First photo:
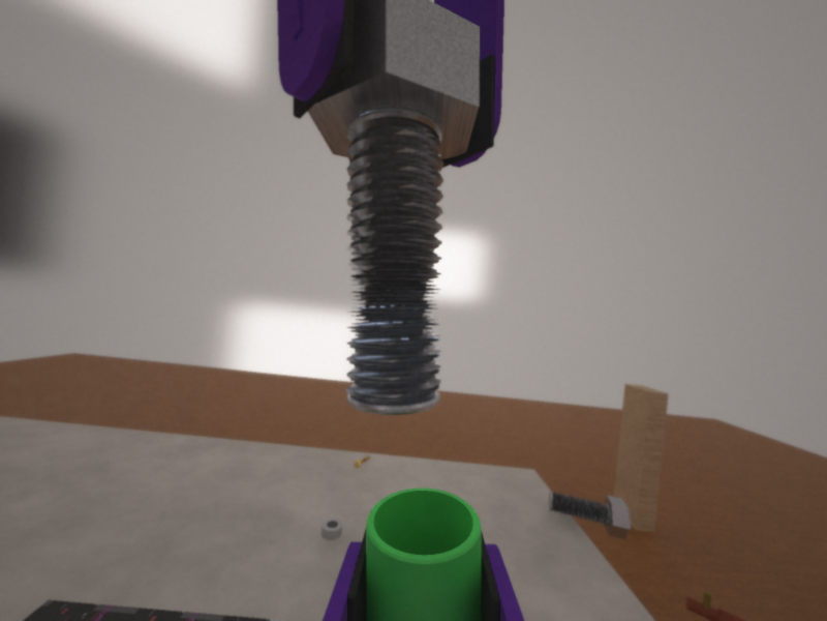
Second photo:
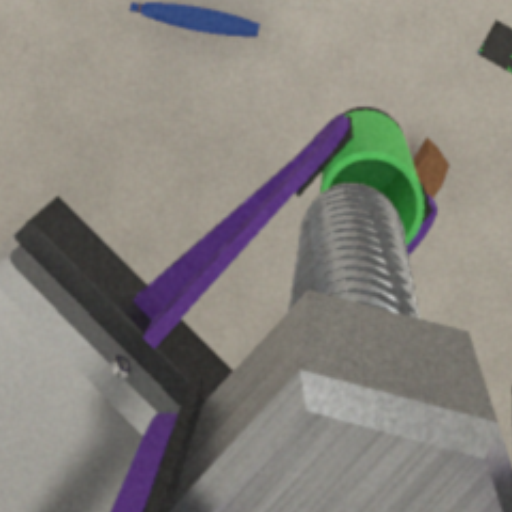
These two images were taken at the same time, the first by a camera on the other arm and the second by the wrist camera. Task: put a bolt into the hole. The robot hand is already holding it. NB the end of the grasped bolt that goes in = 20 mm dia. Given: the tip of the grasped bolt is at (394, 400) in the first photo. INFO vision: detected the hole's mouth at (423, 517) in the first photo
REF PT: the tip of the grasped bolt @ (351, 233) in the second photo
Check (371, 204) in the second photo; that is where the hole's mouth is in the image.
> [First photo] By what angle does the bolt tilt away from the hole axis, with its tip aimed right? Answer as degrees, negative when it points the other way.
-0.5

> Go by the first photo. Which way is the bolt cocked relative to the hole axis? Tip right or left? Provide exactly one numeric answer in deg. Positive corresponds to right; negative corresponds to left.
-0.5

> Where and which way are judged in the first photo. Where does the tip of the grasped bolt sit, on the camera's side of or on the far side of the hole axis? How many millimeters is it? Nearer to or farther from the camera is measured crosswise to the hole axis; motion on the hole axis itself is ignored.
0.1 mm to the camera's side

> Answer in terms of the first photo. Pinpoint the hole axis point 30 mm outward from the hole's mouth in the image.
(422, 375)

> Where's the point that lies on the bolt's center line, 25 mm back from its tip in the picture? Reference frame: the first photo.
(394, 281)

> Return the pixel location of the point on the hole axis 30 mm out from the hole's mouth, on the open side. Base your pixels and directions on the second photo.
(377, 266)

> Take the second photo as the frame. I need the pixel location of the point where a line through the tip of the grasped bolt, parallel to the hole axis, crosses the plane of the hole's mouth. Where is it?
(350, 187)

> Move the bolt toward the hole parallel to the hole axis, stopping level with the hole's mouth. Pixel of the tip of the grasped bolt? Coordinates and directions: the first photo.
(394, 518)

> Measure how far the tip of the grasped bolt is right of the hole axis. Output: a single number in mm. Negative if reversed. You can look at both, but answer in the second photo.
-4.5

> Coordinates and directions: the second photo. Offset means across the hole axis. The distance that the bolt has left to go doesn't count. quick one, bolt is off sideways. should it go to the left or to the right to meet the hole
to the right
